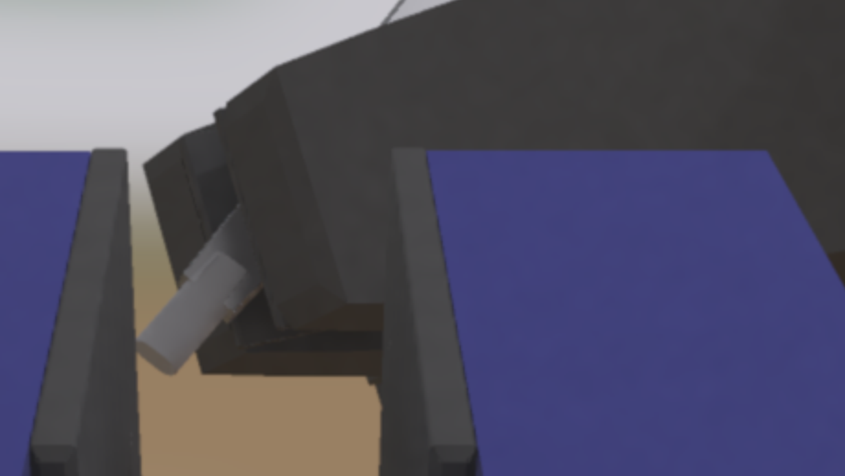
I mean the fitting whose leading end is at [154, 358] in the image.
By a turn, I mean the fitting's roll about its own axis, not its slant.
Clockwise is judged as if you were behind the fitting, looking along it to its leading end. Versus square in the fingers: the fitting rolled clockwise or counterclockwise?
clockwise

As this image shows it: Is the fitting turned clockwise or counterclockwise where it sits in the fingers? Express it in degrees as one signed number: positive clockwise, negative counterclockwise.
-19

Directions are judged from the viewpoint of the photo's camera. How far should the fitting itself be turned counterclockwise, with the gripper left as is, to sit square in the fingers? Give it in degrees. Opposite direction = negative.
-19

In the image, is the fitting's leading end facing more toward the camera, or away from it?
toward
